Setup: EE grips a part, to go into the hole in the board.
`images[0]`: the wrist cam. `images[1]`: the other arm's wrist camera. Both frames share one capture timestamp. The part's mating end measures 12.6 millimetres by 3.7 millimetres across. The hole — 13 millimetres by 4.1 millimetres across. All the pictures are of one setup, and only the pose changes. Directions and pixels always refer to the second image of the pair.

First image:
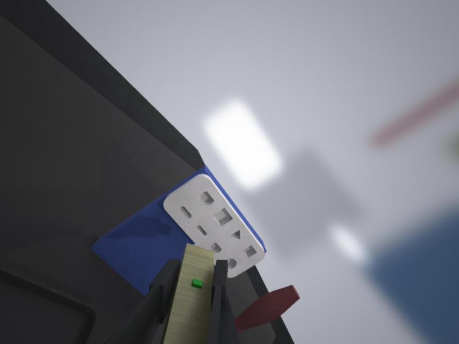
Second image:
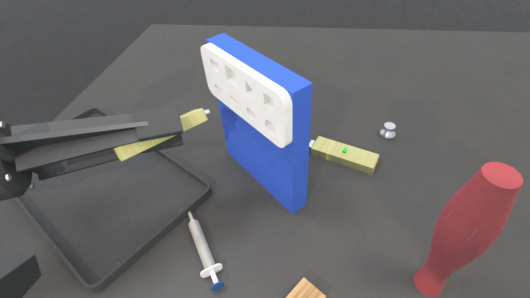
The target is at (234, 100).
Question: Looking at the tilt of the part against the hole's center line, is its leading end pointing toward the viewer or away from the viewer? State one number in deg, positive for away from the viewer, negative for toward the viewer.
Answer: 0
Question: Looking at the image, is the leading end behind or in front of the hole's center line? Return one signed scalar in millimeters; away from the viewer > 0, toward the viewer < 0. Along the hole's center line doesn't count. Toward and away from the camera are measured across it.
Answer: 0.5
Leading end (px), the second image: (207, 111)
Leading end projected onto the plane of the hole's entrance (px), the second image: (233, 99)
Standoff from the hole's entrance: 26.4 mm

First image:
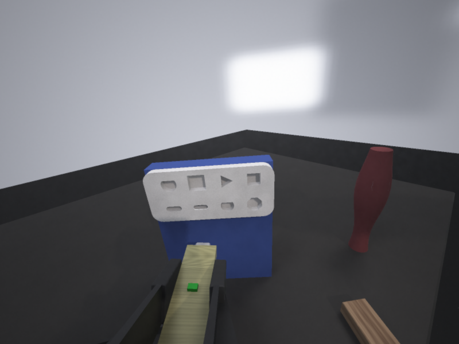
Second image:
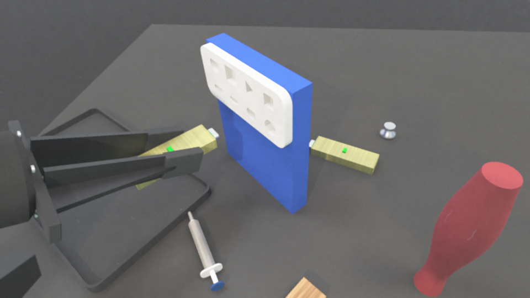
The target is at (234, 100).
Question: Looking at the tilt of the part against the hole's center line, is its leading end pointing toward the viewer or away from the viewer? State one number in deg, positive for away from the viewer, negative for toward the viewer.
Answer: 0
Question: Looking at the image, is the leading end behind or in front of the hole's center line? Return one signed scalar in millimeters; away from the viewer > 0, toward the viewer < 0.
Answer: 10.1
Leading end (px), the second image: (215, 132)
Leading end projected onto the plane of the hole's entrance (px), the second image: (239, 120)
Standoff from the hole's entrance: 25.6 mm

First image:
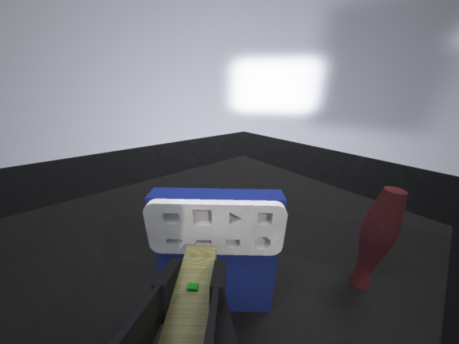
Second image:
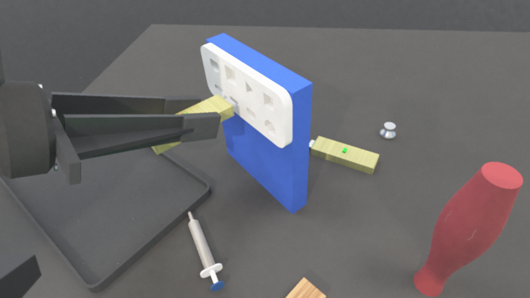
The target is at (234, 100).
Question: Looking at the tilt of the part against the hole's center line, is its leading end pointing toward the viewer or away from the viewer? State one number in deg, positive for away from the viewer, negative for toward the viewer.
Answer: 0
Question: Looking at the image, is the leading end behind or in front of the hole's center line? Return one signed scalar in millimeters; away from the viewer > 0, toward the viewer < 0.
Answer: 0.0
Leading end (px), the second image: (232, 101)
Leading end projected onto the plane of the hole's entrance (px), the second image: (234, 100)
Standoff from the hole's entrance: 2.4 mm

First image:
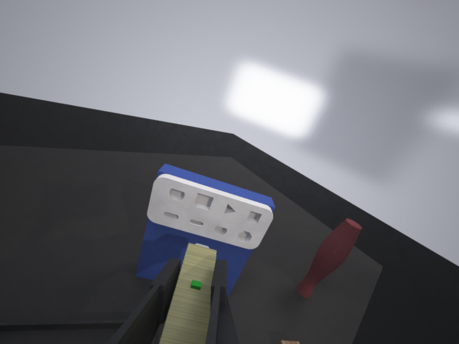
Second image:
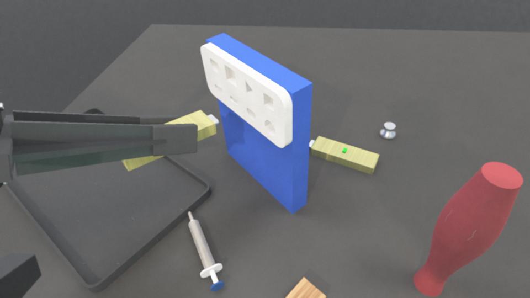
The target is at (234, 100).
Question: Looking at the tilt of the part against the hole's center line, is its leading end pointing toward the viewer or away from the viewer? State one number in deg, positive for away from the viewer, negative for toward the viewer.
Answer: 3
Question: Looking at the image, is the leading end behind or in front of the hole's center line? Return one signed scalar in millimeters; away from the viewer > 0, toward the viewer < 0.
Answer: -7.4
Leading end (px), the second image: (214, 118)
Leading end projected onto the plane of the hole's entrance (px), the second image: (240, 105)
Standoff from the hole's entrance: 26.1 mm

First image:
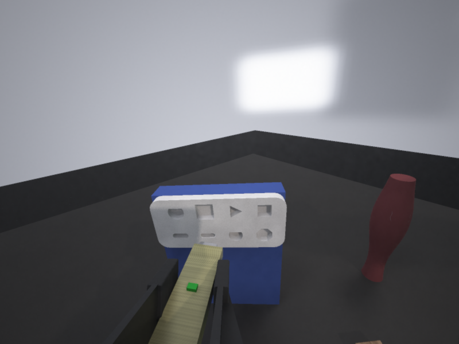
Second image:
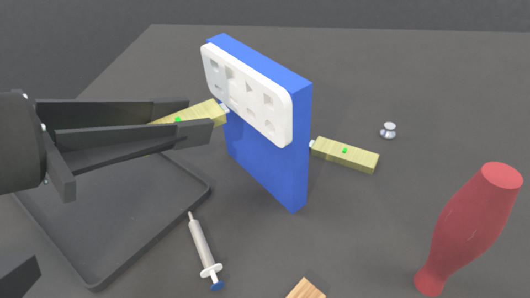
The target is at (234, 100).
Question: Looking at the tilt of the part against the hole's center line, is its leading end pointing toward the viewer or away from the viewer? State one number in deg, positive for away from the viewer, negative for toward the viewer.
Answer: -5
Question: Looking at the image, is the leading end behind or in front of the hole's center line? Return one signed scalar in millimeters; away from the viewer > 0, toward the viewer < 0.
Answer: -3.5
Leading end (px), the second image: (226, 107)
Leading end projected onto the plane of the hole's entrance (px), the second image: (236, 102)
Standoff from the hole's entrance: 11.1 mm
